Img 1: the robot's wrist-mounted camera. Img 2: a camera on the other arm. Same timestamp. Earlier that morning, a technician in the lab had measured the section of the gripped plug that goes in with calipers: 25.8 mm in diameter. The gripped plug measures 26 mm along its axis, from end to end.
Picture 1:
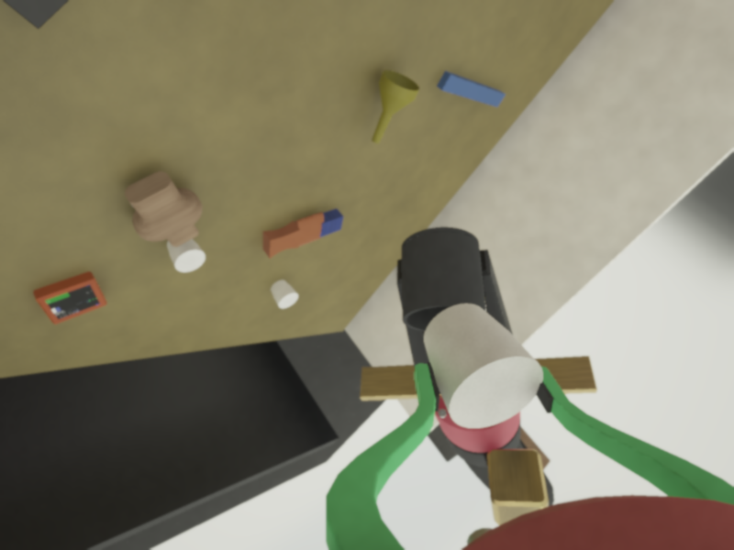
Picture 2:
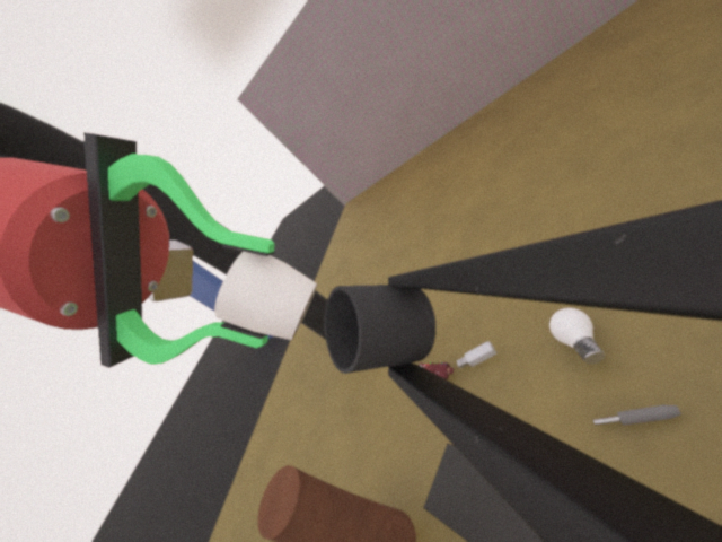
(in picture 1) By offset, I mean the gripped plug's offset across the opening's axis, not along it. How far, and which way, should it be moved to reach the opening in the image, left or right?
3.6 mm left

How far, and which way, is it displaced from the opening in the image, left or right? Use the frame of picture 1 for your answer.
3.6 mm right

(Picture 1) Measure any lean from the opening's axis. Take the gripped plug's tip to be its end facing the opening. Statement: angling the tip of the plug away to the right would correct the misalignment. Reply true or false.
true

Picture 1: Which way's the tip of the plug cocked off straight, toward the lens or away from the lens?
Away

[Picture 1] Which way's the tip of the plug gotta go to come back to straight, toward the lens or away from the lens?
Toward

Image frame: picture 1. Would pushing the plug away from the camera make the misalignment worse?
No

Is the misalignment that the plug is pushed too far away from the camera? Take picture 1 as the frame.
No

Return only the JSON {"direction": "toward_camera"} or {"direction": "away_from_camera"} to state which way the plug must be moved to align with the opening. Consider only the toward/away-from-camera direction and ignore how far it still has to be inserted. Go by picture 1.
{"direction": "away_from_camera"}
